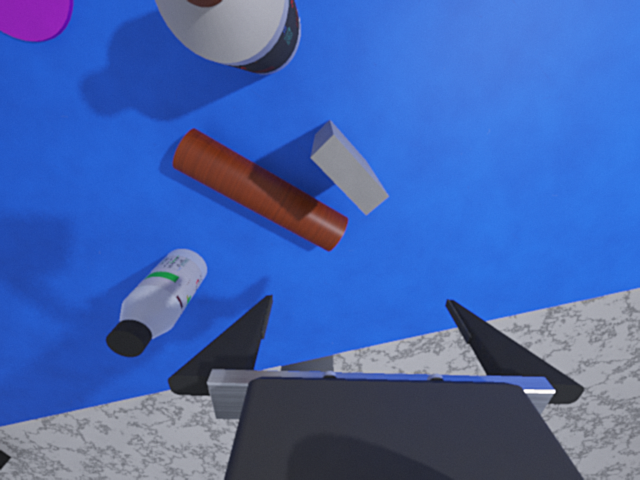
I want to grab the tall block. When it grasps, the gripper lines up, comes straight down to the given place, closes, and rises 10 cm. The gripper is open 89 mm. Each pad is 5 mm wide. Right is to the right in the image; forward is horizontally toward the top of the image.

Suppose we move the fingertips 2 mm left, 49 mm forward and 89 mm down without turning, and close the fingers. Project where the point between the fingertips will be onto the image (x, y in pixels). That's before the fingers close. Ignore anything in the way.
[347, 165]

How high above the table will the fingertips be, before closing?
78 mm

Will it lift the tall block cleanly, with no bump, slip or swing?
Yes

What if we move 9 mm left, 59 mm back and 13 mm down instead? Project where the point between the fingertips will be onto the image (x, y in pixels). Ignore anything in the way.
[336, 358]

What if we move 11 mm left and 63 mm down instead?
[333, 243]

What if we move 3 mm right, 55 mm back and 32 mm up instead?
[364, 427]

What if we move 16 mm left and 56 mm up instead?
[332, 403]

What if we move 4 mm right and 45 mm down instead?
[357, 255]

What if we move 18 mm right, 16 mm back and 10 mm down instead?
[388, 311]

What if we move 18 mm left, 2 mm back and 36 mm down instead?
[324, 266]

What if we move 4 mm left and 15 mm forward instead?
[353, 275]
